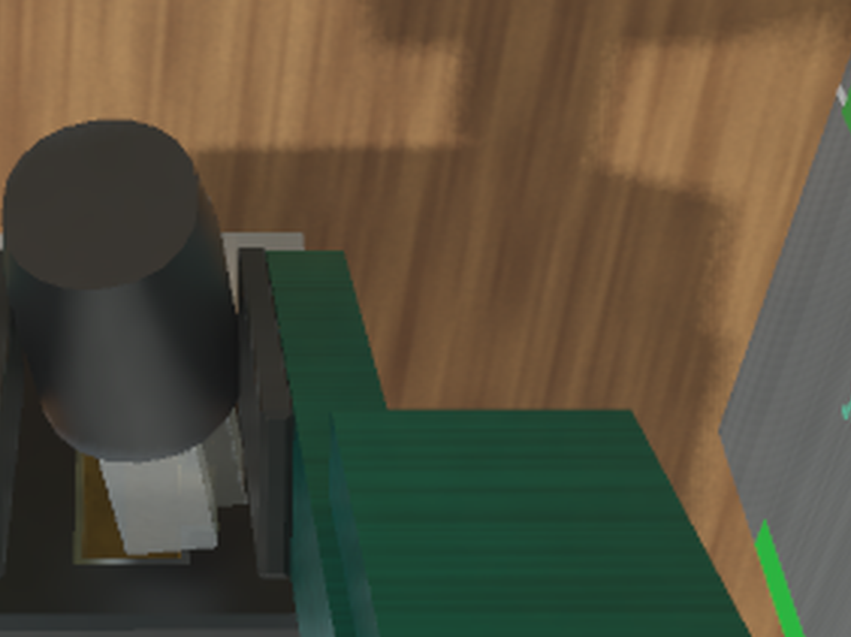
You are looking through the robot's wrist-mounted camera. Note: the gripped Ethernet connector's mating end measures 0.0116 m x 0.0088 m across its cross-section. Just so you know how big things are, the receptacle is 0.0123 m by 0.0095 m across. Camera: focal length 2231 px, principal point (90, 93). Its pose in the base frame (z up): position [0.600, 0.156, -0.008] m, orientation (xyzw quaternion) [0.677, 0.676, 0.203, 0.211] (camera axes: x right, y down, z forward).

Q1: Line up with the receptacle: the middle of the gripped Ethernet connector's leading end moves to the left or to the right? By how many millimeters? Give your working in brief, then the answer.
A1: Leading end at (169, 481), receptacle at (131, 499)
Gap along the axis ≈ 3.0 mm
Pushed straight in, it lands at (169, 511)
Its miss has a component of 38.1 px to the right
Scale that way ≈ 13.42 px/mm
Offset = 38.1 / 13.42 = 2.8 mm
Answer: 2.8 mm left

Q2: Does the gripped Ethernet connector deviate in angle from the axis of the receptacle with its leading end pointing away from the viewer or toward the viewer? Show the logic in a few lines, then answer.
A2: Leading end at (169, 481)
30 mm back along its center line: (109, 242)
If it were straight, that would be at (172, 149)
The difference has a component of 75.5 px toward the viewer
At about 9.22 px/mm, that's 75.5 / 9.22 = 8.2 mm
Its back end leans asin(8.2 / 30) = 16° that way, so its leading end points away from the viewer
Answer: away

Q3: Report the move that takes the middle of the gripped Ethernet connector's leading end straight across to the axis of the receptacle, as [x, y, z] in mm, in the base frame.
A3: [0.0, -2.8, -1.3]

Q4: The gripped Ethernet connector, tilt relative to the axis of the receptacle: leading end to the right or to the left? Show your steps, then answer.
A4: Leading end at (169, 481)
30 mm back along its center line: (109, 242)
If it were straight, that would be at (172, 149)
The difference has a component of 62.1 px to the left
At about 15.46 px/mm, that's 62.1 / 15.46 = 4.0 mm
Its back end leans asin(4.0 / 30) = 8° that way, so its leading end points to the right
Answer: right

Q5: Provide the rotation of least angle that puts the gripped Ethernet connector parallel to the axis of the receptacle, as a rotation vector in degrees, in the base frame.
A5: [0, -16, -8]

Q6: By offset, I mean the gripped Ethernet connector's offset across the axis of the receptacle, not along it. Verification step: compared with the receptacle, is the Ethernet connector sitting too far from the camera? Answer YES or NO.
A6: NO

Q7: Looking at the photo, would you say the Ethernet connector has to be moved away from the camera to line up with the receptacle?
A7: Yes
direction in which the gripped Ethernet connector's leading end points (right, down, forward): [0.15, 0.64, 0.75]
